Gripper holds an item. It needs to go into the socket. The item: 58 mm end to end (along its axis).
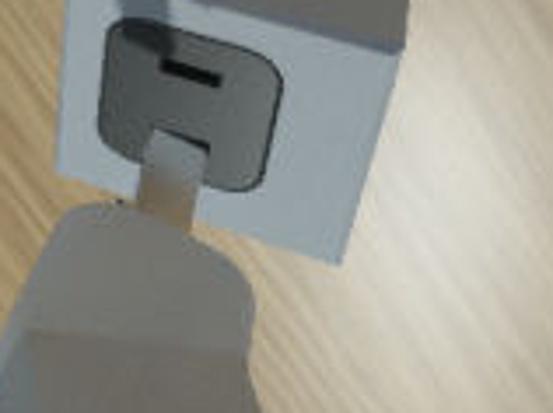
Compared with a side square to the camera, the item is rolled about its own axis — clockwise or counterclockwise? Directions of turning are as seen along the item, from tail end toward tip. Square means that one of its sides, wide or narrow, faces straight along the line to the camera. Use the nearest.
Clockwise
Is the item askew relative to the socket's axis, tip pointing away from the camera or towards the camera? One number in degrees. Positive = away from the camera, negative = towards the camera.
7
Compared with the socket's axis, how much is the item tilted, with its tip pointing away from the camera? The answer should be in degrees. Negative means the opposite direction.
7
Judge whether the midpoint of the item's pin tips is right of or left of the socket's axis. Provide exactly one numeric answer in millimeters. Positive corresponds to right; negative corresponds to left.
-1
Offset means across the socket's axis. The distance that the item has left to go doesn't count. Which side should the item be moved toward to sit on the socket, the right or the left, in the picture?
right
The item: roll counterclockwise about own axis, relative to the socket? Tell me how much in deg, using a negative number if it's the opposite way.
-14
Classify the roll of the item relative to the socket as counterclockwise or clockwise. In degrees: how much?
14 degrees clockwise
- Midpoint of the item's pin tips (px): [158, 176]
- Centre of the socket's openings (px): [185, 107]
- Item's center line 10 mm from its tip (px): [140, 247]
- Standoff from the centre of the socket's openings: 10 mm
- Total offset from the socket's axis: 1 mm
